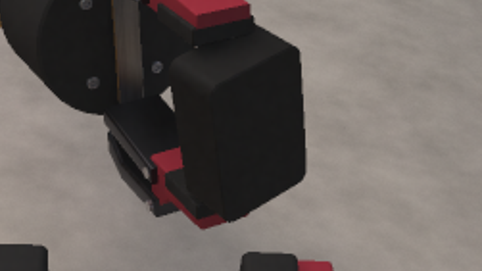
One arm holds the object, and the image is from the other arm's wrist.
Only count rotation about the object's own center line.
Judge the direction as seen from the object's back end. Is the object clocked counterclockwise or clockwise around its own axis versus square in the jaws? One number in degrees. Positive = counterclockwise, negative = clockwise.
-9
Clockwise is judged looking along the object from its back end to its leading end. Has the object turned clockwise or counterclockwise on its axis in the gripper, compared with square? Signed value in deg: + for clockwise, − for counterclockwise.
9
